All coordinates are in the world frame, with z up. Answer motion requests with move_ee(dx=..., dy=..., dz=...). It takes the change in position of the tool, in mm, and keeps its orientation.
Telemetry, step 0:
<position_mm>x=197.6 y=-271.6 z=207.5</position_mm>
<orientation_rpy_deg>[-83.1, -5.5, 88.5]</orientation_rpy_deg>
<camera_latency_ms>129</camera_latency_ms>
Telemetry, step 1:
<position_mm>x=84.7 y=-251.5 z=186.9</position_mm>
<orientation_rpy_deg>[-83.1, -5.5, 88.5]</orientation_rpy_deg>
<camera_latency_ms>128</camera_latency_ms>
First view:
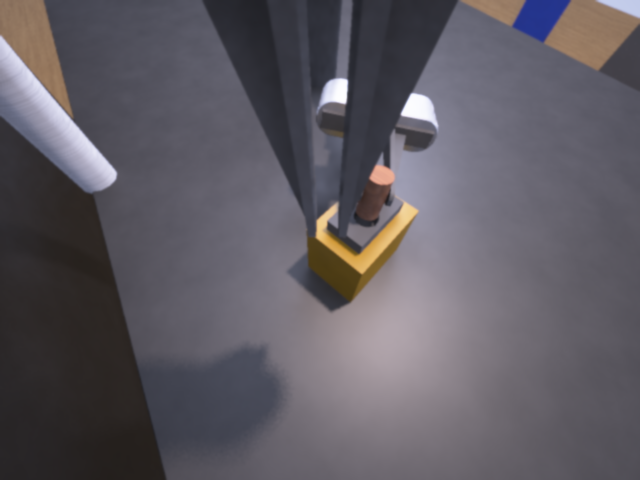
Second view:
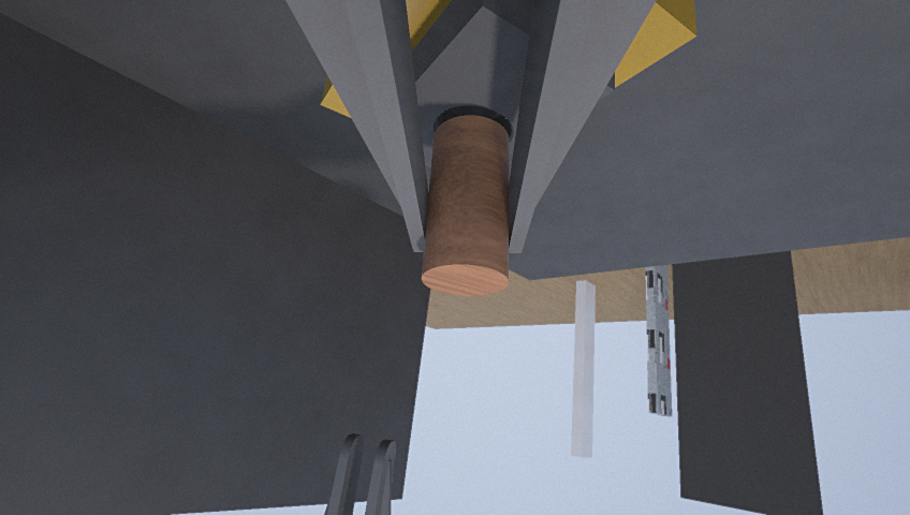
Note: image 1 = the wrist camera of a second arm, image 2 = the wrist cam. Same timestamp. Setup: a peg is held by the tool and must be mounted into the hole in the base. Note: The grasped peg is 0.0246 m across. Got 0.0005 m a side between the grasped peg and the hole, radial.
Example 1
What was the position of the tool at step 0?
x=197.6 y=-271.6 z=207.5

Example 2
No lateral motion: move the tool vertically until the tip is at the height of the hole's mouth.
move_ee(dx=0.0, dy=0.0, dz=-5.7)

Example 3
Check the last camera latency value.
128 ms
